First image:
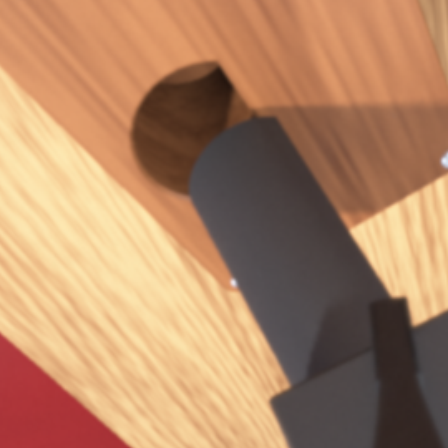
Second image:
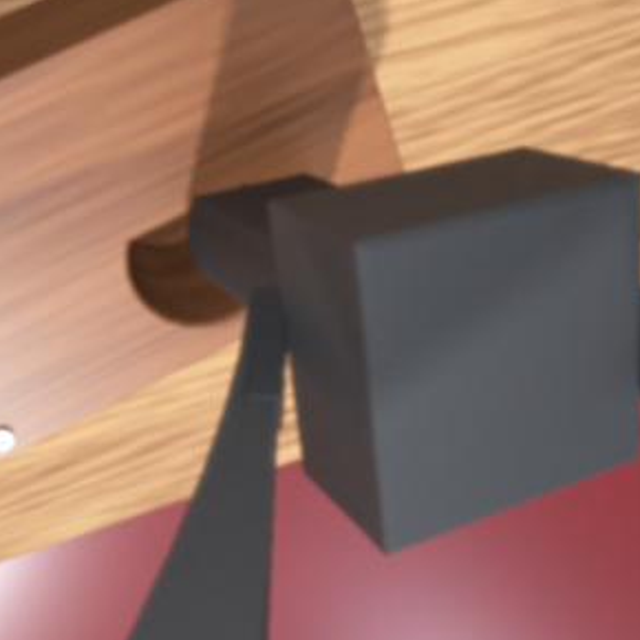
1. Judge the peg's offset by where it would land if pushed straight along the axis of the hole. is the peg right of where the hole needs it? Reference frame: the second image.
yes

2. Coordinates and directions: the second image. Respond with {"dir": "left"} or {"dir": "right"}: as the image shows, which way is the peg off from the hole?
{"dir": "right"}

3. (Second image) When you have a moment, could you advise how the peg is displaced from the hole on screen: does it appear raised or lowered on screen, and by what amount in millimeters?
Raised, 6.4 mm

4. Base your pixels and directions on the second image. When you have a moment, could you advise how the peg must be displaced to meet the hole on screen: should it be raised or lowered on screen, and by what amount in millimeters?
Lowered, 6.4 mm

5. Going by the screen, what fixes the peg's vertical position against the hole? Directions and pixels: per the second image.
Bring it lower

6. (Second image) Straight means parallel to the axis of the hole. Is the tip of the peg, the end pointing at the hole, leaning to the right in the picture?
No

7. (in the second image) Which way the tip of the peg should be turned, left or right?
It should be turned to the right.

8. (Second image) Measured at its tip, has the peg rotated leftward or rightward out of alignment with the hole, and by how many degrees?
Leftward, 5°

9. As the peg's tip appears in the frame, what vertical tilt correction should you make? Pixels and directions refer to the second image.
Tip tilted up

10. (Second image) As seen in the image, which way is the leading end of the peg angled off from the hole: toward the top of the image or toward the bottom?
bottom

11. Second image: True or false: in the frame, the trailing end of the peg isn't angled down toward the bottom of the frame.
True

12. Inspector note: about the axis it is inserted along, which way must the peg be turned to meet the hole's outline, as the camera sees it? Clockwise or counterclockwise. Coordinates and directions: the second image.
counterclockwise

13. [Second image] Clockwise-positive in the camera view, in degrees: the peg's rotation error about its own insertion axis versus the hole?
17°
